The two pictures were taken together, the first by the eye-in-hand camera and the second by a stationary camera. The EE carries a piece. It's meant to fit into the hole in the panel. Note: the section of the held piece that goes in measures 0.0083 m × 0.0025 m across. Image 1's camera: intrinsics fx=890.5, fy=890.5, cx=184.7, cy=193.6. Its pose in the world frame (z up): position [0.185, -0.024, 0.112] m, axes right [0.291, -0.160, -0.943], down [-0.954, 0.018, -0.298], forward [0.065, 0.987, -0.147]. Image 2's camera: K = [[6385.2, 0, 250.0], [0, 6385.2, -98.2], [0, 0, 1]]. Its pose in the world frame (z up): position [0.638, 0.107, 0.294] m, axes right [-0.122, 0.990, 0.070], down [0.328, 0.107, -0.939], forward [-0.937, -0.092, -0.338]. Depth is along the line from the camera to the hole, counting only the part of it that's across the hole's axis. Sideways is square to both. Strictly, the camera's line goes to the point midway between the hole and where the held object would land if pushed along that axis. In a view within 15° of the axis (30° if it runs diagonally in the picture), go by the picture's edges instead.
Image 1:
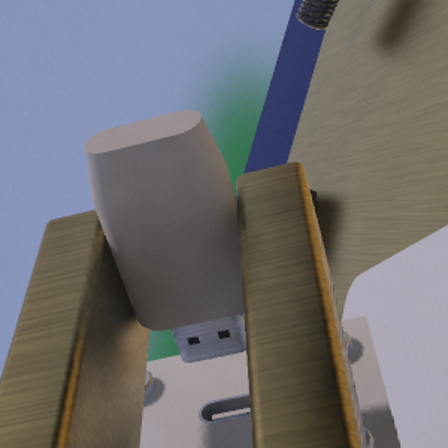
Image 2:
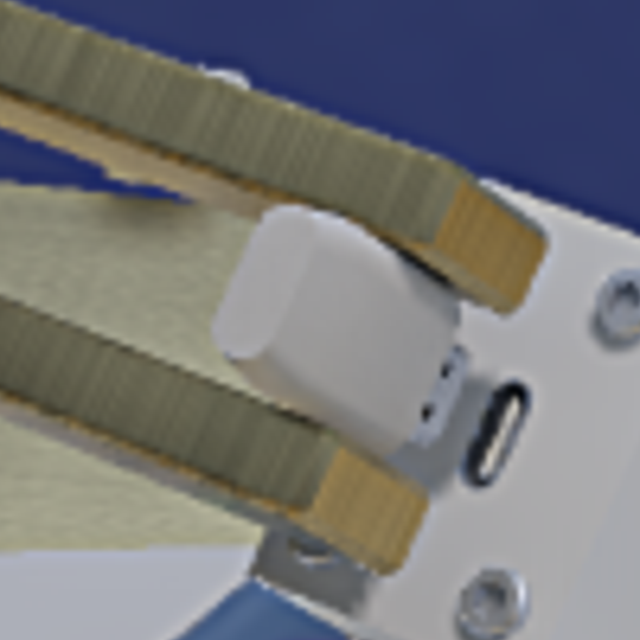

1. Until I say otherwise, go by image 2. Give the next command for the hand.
It's lined up and straight, so push it straight in.
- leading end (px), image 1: (215, 352)
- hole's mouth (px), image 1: (236, 407)
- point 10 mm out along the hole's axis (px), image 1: (215, 345)
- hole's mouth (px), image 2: (495, 435)
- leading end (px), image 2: (443, 397)
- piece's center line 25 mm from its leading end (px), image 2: (295, 301)
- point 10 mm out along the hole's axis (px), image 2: (440, 397)
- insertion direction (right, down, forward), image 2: [0.47, 0.36, 0.80]
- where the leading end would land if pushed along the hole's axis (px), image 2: (494, 431)
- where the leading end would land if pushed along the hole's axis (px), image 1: (235, 408)
